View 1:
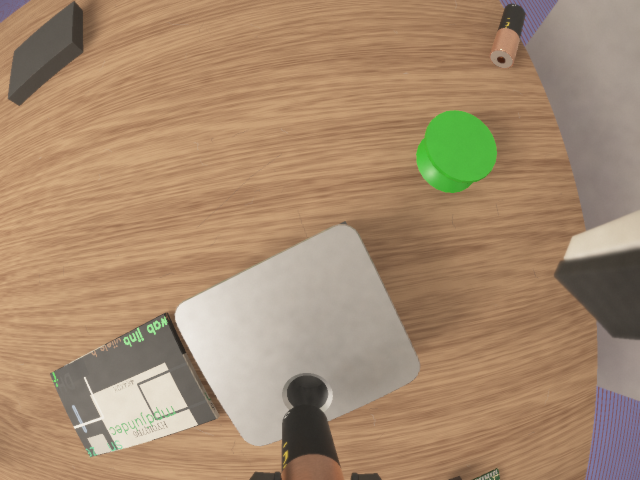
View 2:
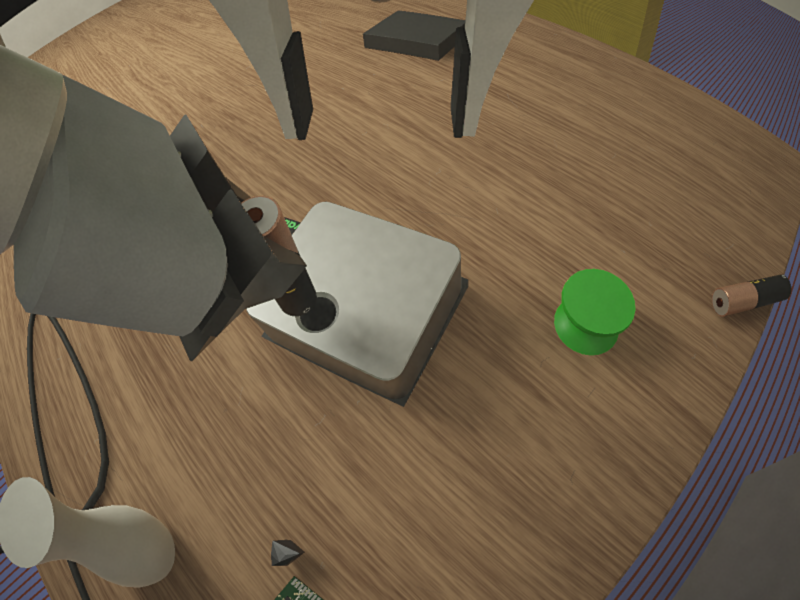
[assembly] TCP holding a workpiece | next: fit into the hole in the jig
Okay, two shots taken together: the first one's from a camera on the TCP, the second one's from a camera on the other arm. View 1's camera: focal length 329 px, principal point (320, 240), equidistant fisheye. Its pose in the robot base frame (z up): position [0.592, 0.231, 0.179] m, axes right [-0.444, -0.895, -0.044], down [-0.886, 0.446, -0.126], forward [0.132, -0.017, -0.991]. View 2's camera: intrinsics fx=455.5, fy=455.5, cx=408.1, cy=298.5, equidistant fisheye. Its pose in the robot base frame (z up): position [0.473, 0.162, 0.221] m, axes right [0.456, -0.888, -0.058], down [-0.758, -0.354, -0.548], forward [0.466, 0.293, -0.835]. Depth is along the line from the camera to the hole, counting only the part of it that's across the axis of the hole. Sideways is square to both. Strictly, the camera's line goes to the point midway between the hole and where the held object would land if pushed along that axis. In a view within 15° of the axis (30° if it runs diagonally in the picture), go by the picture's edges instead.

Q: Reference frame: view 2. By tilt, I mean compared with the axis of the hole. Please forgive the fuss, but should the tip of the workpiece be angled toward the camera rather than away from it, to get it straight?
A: Yes
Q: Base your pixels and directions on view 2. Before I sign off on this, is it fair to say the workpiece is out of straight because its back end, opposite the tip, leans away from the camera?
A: No
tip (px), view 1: (305, 423)
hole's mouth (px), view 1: (307, 395)
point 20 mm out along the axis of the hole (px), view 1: (305, 416)
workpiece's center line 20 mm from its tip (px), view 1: (308, 449)
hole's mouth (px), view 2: (316, 312)
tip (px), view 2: (297, 298)
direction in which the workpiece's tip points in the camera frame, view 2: [0.01, 0.42, 0.91]
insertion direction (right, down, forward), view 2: [0.11, 0.46, 0.88]
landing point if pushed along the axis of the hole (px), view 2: (309, 316)
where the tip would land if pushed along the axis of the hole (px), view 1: (306, 403)
